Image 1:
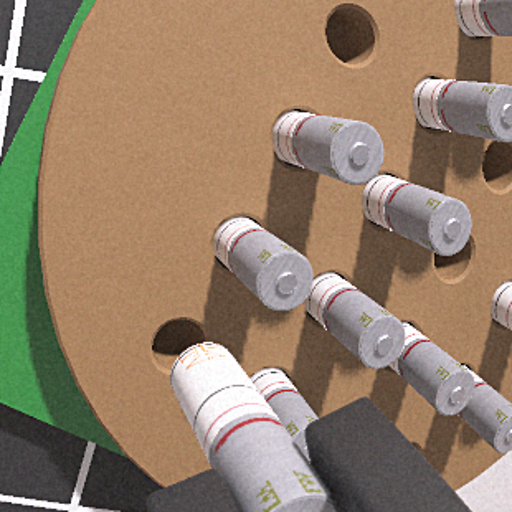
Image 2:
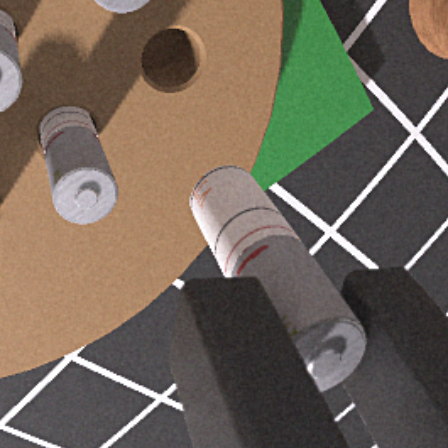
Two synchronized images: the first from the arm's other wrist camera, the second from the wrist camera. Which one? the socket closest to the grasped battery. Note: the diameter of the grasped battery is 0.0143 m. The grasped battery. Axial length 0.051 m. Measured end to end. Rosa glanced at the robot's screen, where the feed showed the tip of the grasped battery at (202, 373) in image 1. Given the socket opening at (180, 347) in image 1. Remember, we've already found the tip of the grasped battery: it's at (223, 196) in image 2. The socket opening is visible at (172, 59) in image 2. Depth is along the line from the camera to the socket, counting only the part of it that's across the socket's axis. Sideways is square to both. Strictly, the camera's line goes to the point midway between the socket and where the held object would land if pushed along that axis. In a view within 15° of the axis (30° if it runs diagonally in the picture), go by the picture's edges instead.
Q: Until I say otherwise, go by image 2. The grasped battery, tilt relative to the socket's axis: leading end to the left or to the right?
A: right

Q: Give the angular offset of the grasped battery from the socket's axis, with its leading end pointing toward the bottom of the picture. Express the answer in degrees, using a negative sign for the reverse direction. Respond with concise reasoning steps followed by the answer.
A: Leading end at (223, 196)
50 mm back along its center line: (322, 359)
If it were straight, that would be at (329, 369)
The difference has a component of 11.8 px toward the top of the picture
At about 5.6 px/mm, that's 11.8 / 5.6 = 2.1 mm
Its back end leans asin(2.1 / 50) = 2° that way, so its leading end points toward the bottom of the picture
So: +2

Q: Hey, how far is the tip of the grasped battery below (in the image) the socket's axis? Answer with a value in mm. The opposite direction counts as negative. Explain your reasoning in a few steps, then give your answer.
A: Leading end at (223, 196), socket at (172, 59)
Gap along the axis ≈ 44.3 mm
Pushed straight in, it lands at (168, 114)
Its miss has a component of 55.2 px toward the bottom of the picture
Scale that way ≈ 3.67 px/mm
Offset = 55.2 / 3.67 = 15.0 mm
So: +15.0
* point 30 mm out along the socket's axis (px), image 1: (206, 397)
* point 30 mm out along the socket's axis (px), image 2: (210, 101)
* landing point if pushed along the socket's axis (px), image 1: (161, 301)
